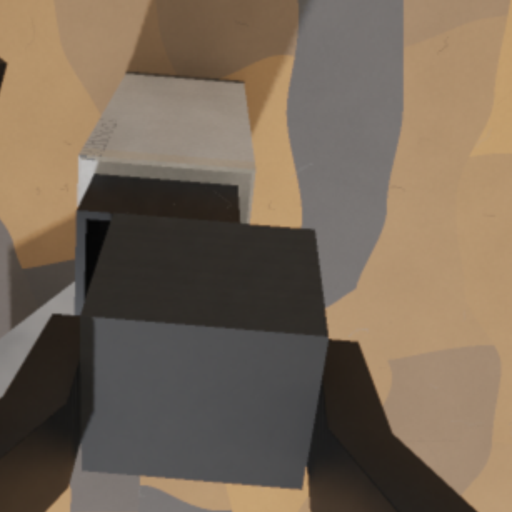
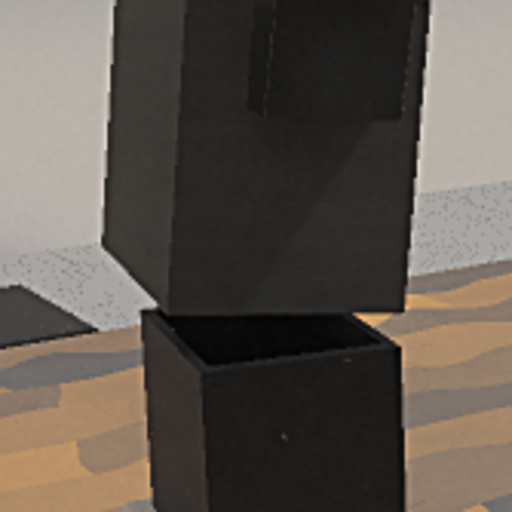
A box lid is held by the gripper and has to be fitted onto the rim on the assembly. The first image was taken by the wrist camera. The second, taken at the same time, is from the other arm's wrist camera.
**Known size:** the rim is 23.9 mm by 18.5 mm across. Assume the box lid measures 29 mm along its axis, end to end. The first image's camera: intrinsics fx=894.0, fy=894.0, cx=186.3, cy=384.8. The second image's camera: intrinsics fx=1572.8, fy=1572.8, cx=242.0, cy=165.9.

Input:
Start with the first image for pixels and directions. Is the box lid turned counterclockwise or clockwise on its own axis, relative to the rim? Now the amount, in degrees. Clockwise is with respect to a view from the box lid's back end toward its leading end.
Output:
1° counterclockwise
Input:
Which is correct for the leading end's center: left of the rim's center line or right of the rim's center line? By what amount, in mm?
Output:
8.2 mm right
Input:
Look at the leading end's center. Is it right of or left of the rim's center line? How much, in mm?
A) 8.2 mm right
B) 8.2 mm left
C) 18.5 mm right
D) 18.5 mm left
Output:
A
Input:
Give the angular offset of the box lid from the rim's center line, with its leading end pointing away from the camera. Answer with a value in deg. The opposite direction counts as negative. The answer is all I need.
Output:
-7
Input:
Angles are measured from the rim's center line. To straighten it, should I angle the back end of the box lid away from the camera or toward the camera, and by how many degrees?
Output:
Toward the camera, 7 degrees
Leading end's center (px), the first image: [208, 292]
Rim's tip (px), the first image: [154, 277]
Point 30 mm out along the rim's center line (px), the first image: [138, 366]
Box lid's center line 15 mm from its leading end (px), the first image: [203, 345]
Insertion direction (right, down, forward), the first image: [0.03, -0.47, 0.88]
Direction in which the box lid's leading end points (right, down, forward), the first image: [0.06, -0.56, 0.82]
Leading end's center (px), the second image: [243, 279]
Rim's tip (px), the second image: [262, 326]
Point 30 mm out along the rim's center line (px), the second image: [246, 9]
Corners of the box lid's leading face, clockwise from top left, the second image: [101, 248], [305, 248], [404, 314], [166, 317]
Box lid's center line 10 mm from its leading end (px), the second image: [250, 180]
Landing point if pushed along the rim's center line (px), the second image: [244, 306]
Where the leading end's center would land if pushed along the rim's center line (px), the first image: [208, 285]
